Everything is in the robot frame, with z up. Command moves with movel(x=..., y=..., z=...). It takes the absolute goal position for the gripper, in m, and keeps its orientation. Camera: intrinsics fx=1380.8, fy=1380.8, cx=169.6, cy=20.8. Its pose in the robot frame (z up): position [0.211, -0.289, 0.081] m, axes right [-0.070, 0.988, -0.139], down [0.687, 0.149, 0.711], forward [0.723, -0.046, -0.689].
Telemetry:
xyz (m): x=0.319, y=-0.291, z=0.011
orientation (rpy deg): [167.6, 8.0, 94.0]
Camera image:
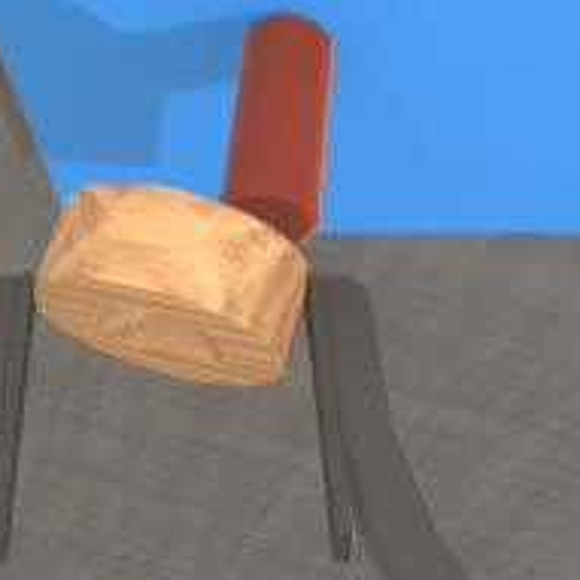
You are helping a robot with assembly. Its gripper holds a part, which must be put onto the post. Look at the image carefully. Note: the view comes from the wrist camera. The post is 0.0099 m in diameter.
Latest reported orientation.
[167.6, 8.0, 94.0]
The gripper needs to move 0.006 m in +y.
movel(x=0.319, y=-0.285, z=0.011)
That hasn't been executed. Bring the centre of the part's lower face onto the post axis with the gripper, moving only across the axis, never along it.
movel(x=0.320, y=-0.284, z=0.011)
